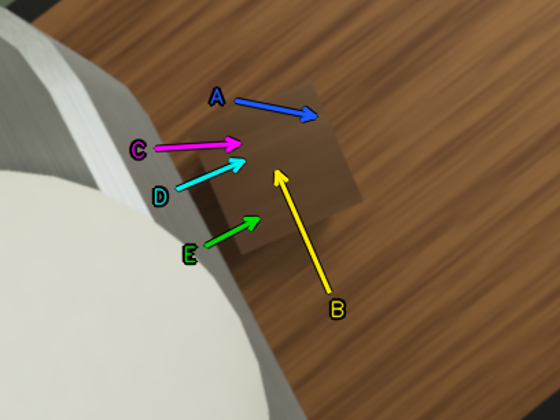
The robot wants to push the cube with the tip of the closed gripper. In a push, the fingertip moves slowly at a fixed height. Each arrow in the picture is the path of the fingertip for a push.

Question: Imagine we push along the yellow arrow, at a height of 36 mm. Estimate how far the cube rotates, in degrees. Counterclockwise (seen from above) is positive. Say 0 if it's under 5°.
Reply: 0
